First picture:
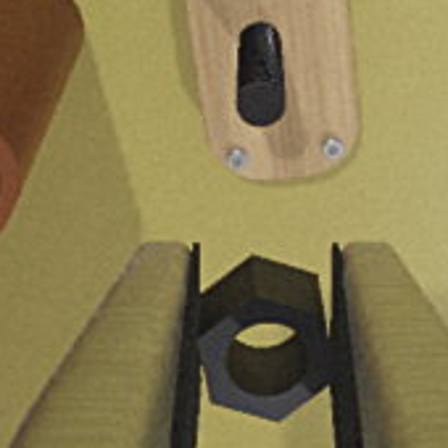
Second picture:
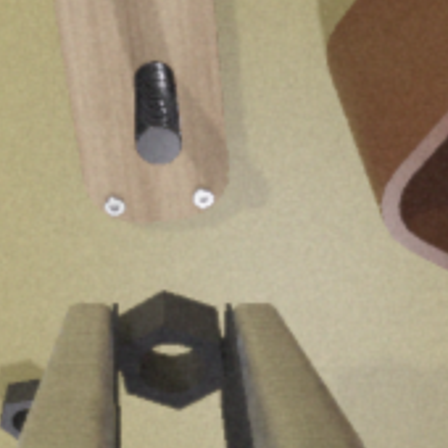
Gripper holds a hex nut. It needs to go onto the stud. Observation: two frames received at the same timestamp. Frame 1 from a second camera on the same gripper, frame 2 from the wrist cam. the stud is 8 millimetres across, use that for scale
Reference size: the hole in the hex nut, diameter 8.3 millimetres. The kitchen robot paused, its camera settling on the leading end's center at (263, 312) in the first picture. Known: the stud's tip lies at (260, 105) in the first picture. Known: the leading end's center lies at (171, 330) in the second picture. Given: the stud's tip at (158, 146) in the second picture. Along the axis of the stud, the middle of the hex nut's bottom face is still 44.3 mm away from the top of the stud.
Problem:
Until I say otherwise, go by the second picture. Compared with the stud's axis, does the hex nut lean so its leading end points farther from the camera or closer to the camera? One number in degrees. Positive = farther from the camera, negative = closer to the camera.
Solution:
-1.1
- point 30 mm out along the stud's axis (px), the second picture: (166, 260)
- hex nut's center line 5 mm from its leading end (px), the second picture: (171, 358)
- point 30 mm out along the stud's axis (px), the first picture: (262, 228)
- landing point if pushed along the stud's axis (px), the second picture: (158, 146)
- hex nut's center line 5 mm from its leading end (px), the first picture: (266, 347)
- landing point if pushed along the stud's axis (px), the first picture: (260, 105)
